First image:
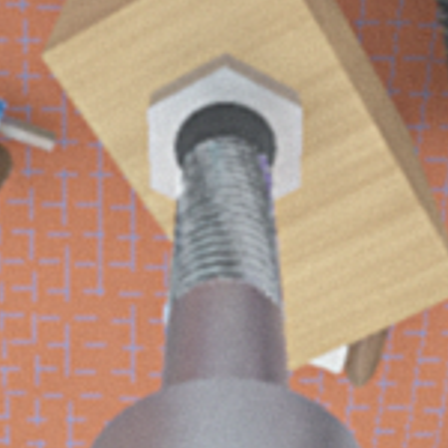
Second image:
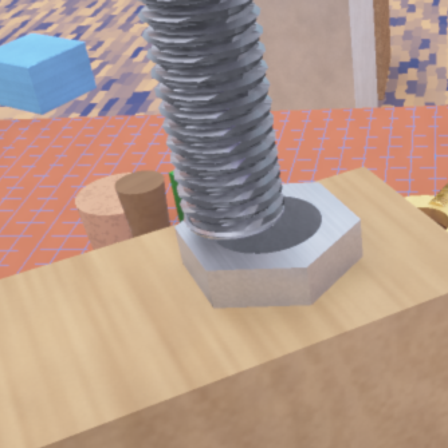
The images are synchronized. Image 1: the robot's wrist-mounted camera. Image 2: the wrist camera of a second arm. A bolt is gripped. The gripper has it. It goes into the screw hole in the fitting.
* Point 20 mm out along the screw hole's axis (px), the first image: (225, 195)
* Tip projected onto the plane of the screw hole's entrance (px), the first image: (225, 173)
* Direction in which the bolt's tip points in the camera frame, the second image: [0.08, 0.79, 0.61]
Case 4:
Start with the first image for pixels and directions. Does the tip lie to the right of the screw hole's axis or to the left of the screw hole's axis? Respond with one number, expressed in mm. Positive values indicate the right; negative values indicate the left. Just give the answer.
0.0
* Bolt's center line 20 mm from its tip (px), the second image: (218, 117)
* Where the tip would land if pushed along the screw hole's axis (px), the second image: (236, 224)
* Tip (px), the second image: (235, 215)
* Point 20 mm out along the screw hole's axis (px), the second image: (252, 126)
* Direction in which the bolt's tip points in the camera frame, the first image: [0.00, -0.42, 0.91]
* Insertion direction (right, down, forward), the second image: [0.08, 0.79, 0.61]
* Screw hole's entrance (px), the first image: (225, 148)
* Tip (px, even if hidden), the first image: (225, 178)
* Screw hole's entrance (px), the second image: (266, 223)
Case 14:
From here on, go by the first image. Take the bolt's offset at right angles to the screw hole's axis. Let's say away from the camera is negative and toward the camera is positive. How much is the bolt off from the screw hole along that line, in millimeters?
-5.8 mm
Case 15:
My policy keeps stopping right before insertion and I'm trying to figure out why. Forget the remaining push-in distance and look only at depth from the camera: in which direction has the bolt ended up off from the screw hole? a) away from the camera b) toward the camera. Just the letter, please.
a
